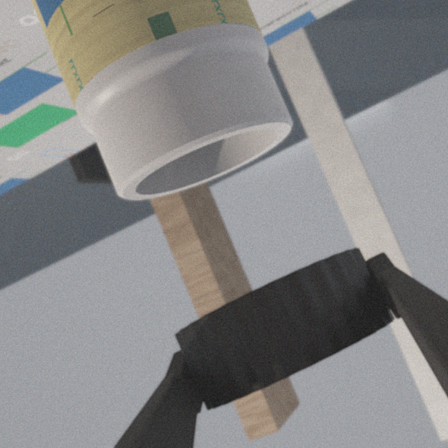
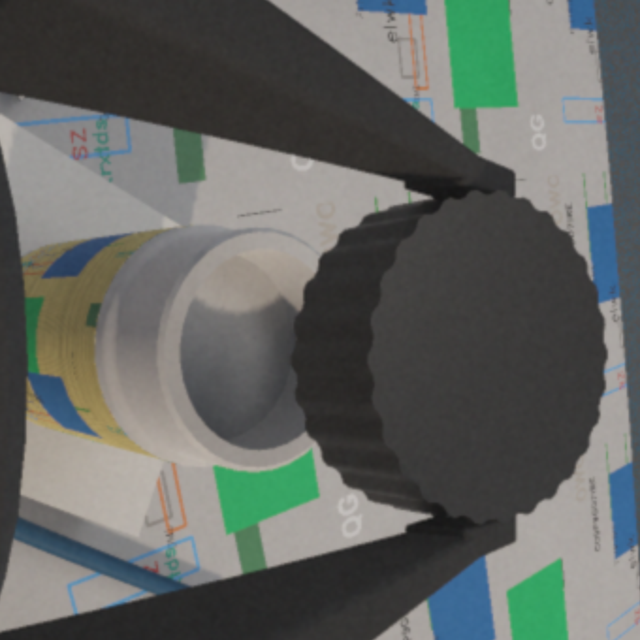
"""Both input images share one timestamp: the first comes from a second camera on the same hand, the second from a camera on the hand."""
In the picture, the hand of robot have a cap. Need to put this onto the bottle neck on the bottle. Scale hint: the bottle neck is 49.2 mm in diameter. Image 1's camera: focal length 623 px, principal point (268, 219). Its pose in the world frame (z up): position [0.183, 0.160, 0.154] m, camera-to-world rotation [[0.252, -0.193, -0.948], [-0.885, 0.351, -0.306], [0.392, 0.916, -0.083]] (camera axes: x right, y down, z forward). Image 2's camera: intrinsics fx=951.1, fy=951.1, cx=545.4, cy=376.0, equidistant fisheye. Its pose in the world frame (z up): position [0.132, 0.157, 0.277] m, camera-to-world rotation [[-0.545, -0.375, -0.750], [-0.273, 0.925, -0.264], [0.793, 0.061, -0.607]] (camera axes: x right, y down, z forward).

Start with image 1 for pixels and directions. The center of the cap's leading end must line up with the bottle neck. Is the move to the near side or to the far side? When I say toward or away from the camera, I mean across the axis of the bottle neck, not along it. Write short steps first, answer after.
Image 1: leading end at (268, 292), bottle neck at (208, 163)
Image 2: leading end at (420, 356), bottle neck at (265, 350)
Let g be the gap along the axis, d the offset away from image 1's camera, and s the offset to the right in image 1
s ≈ 1.3 mm
In image 1 it looks 37.8 mm out along the axis: 0.98 g + 0.2 d = 37.8
In image 2 it looks 27.4 mm out along the axis: 0.58 g + 0.81 d + 0.07 s = 27.4
Solving: g = 37.1 mm, d = 7.1 mm
Final answer: Near side

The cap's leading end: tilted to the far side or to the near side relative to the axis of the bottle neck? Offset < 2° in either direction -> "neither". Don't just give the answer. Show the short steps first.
Leading end at (268, 292)
20 mm back along its center line: (300, 361)
If it were straight, that would be at (297, 361)
The difference has a component of 1.0 px to the near side
At about 0.54 px/mm, that's 1.0 / 0.54 = 1.9 mm
Its back end leans asin(1.9 / 20) = 5° that way, so its leading end points to the far side
Final answer: Far side

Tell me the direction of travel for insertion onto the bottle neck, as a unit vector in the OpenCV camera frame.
[-0.39, -0.92, 0.08]

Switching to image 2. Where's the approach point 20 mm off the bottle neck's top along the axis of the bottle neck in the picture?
(328, 354)

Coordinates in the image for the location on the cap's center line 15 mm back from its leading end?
(478, 356)

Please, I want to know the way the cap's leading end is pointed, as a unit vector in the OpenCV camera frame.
[-0.74, -0.01, 0.67]

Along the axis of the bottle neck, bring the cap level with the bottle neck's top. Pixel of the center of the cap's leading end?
(293, 348)

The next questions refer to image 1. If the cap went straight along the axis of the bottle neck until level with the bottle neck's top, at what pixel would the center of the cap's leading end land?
(214, 166)

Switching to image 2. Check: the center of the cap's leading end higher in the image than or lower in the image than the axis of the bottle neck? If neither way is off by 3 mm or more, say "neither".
neither

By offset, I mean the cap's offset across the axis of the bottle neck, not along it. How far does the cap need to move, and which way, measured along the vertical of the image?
0.7 mm toward the bottom
